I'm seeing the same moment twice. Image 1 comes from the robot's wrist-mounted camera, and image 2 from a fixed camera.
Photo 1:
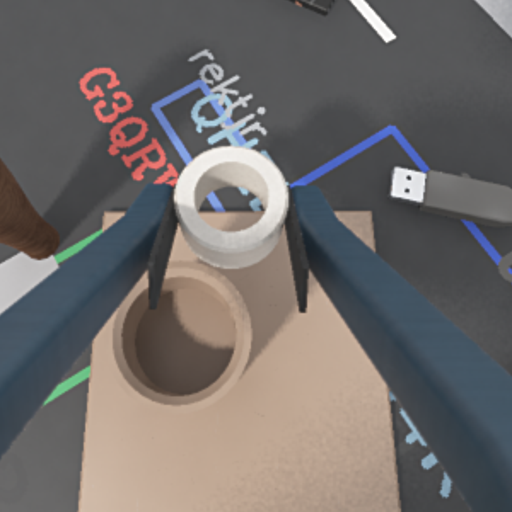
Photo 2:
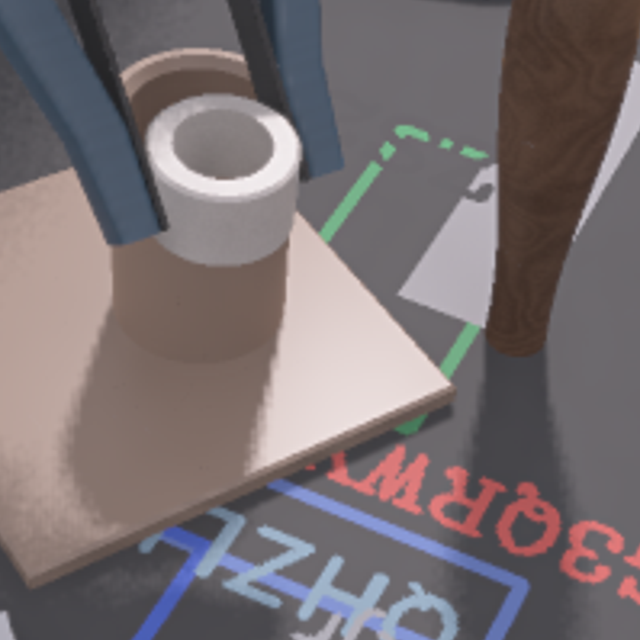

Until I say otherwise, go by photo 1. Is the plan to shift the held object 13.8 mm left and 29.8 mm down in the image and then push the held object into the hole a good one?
No. Tilt the held object's tail end 2.9 degrees down in the image, pivoting on its leading end. Then make that move, and push it straight in.
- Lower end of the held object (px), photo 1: (231, 217)
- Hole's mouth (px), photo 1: (178, 333)
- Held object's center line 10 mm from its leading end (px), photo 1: (231, 205)
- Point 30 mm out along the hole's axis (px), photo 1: (163, 321)
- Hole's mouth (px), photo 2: (201, 107)
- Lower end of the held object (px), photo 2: (219, 211)
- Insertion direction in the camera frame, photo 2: [-0.09, 0.65, 0.76]
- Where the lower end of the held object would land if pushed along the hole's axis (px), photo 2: (219, 220)
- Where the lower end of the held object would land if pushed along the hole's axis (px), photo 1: (231, 220)

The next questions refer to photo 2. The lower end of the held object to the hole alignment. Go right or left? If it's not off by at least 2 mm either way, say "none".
Left

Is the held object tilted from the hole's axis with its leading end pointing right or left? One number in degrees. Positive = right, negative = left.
-1.3
